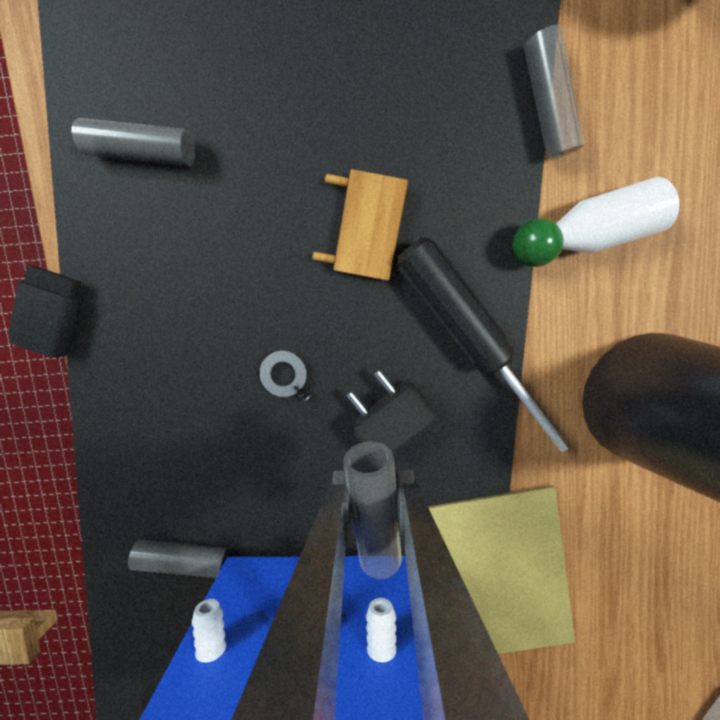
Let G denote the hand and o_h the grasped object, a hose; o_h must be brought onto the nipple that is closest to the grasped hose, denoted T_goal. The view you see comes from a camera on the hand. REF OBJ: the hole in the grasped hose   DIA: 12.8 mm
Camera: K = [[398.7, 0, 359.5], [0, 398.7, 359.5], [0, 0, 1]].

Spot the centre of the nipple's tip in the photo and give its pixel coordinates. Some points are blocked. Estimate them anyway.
[380, 606]
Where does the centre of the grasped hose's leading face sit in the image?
[380, 558]
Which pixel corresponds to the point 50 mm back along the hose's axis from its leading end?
[369, 466]
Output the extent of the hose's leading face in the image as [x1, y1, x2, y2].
[359, 540, 401, 579]
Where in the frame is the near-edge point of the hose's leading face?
[381, 579]
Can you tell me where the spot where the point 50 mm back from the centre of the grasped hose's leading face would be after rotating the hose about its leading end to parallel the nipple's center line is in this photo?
[378, 437]
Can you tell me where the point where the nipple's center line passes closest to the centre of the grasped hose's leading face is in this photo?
[379, 550]
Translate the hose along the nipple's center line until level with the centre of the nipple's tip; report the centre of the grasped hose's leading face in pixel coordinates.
[381, 616]
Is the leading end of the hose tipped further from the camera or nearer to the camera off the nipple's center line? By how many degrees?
further, 21°
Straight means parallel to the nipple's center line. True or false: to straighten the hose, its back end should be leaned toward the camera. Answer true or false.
false
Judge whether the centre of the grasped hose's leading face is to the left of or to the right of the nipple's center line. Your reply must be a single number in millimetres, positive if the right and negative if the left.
0.2
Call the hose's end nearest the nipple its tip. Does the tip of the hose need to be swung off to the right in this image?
No.
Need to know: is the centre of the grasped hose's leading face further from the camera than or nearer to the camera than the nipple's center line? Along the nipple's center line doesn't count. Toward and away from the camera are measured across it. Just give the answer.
nearer
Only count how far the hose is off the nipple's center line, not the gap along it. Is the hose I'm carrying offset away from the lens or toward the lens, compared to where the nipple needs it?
It's offset toward the lens.
